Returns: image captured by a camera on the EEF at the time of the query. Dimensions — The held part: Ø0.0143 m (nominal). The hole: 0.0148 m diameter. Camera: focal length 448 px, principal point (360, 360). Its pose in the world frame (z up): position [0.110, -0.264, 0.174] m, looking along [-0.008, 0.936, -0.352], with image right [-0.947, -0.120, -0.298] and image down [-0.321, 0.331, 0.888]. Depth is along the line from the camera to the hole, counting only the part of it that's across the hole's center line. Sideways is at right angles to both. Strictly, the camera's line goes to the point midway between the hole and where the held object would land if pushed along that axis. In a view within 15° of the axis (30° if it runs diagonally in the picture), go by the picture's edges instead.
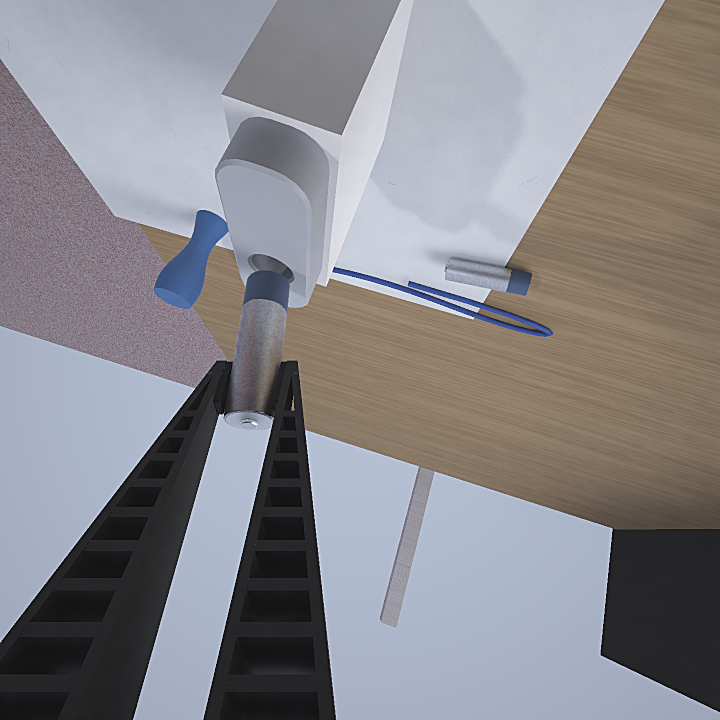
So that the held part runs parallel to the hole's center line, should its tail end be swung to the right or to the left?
Left
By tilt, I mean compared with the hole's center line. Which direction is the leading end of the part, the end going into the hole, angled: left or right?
left
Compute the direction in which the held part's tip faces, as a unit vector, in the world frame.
[0.27, 0.20, -0.94]
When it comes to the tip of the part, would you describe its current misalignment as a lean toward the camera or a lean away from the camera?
Away
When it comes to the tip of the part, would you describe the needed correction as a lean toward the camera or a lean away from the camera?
Toward
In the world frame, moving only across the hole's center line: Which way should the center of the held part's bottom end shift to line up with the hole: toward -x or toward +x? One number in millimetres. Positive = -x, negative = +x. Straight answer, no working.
-1.4
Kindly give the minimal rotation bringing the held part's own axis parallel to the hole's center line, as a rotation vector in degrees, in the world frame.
[-12, 16, 0]
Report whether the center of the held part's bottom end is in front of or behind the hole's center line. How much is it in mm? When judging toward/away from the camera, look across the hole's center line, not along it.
0.9 mm in front
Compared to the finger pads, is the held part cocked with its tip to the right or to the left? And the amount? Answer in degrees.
0.0°
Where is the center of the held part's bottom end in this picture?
(268, 284)
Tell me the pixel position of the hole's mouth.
(271, 269)
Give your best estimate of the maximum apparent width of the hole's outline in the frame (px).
45
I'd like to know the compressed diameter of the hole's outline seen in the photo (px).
20
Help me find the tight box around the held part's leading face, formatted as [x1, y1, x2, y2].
[246, 269, 289, 297]
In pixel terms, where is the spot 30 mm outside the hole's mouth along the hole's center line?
(236, 346)
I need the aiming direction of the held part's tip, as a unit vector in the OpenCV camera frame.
[0.00, -0.86, 0.52]
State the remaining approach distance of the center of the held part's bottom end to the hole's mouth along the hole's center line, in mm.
5.8 mm
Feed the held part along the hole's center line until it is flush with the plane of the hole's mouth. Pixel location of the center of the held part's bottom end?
(274, 270)
